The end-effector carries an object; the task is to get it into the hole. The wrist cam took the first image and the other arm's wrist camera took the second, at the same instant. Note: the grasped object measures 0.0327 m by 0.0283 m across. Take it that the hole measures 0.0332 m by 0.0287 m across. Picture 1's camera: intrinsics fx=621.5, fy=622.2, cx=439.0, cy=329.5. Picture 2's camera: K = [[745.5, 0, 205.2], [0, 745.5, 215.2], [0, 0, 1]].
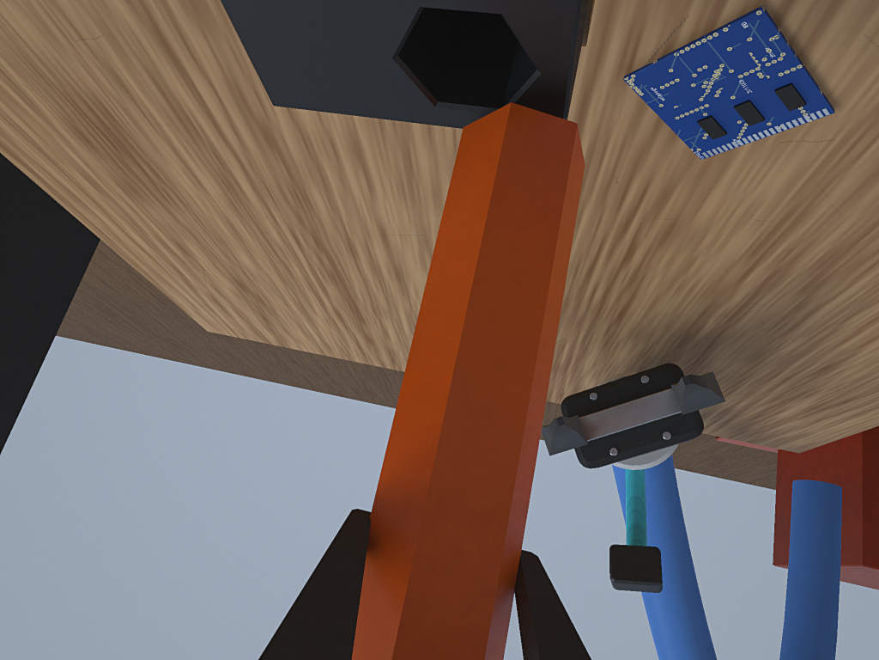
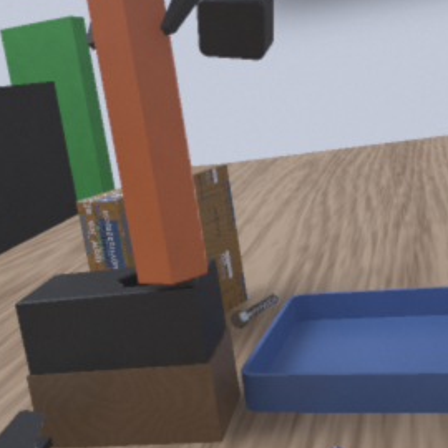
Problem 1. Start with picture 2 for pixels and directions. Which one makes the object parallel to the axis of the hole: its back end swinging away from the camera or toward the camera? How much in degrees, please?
away, 2°
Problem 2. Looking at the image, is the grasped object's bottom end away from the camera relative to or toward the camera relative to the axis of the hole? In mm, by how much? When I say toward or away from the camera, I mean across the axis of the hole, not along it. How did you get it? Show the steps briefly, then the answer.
Picture 2: tip at [174, 273], hole at [153, 275]
Picture 1: tip at [525, 143], hole at [465, 65]
Let g be the gap along the axis, d the offset away from picture 2's camera, and s the offset to the right in picture 2
s ≈ 8.9 mm
In picture 2 it looks -0.7 mm out along the axis: 0.97 g + 0.25 d = -0.7
In picture 1 it looks 13.3 mm out along the axis: 0.74 g - 0.56 d - 0.37 s = 13.3
Solving: g = 5.2 mm, d = -22.8 mm
Answer: toward, 22.8 mm
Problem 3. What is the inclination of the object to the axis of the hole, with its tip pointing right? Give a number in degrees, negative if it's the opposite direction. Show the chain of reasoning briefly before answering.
Tip at [174, 273]
50 mm back along its center line: [153, 156]
If it were straight, that would be at [153, 155]
The difference has a component of 0.3 px left
At about 2.47 px/mm, that's 0.3 / 2.47 = 0.1 mm
Its back end leans asin(0.1 / 50) = 0° that way
Answer: 0
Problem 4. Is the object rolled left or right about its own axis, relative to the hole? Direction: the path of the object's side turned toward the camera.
left
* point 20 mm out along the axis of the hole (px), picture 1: [446, 135]
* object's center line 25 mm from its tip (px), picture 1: [507, 230]
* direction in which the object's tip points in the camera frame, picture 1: [0.21, -0.93, 0.30]
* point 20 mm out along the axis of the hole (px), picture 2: [145, 232]
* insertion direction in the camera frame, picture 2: [0.16, 0.97, 0.18]
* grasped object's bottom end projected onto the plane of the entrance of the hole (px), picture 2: [176, 285]
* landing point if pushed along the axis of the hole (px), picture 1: [529, 127]
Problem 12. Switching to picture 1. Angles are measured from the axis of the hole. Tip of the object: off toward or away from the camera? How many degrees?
Toward, 2°
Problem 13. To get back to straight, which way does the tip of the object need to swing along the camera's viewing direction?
Away from the camera
